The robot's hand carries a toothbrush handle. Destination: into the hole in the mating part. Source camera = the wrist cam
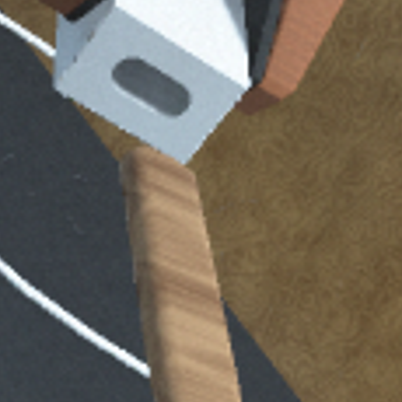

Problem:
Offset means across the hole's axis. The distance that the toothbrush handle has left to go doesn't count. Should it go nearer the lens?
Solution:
Yes
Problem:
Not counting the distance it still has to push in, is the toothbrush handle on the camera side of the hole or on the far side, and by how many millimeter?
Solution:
On the far side, 1.1 mm.
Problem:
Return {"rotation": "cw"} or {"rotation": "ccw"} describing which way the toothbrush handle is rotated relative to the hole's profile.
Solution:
{"rotation": "ccw"}
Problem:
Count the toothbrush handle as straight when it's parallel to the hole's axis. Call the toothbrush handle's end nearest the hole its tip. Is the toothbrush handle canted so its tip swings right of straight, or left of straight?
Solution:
Left
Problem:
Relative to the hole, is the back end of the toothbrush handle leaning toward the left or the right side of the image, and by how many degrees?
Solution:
Toward the right side, 5.1 degrees
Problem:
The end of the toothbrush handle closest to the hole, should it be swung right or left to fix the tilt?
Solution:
It should be swung right.
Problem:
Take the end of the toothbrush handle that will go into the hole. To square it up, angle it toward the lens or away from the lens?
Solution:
Toward the lens
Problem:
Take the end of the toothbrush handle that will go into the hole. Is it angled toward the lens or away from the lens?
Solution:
Away from the lens
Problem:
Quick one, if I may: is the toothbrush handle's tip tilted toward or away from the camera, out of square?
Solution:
Away
